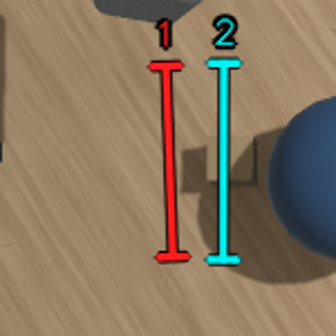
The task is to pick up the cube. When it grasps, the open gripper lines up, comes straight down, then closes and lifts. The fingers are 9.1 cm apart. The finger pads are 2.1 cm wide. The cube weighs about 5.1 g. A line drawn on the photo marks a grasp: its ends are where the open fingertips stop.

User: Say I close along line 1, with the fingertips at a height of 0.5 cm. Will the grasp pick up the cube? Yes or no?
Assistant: No
